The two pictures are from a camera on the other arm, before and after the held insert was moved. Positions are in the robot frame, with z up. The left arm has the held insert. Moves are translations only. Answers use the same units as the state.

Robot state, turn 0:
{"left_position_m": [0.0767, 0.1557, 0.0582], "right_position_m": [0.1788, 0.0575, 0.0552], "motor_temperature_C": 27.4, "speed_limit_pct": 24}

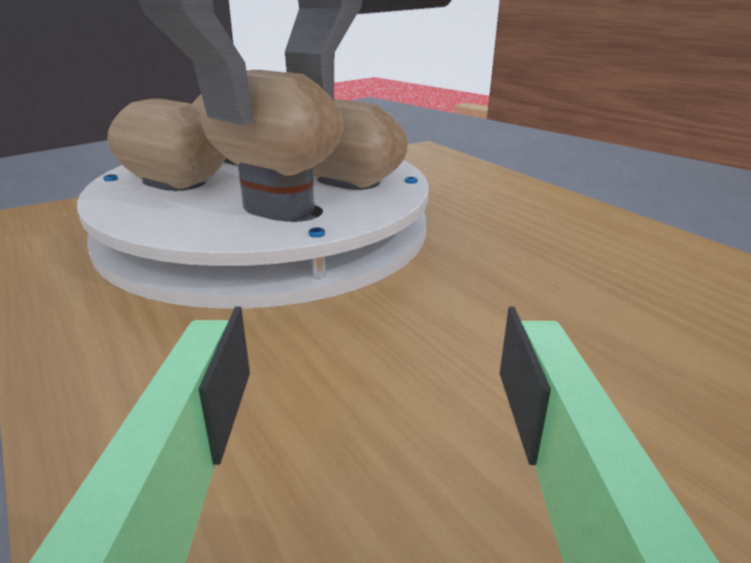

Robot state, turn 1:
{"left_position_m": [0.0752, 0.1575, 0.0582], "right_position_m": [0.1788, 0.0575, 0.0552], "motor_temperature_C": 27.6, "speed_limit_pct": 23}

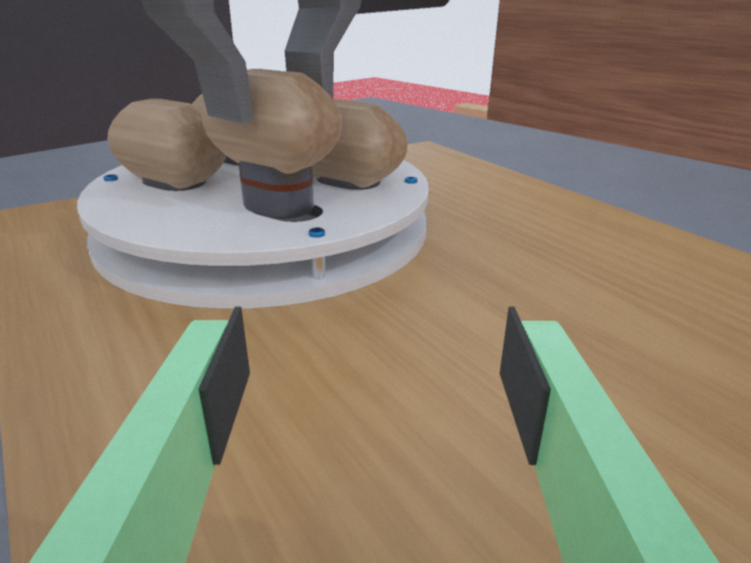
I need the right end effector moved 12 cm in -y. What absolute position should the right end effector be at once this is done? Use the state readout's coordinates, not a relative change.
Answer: [0.1788, -0.0625, 0.0552]
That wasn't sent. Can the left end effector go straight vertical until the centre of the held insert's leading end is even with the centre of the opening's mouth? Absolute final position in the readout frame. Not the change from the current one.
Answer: [0.0752, 0.1575, 0.0580]
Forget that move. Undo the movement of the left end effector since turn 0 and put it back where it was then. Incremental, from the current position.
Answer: [0.0015, -0.0018, 0.0000]
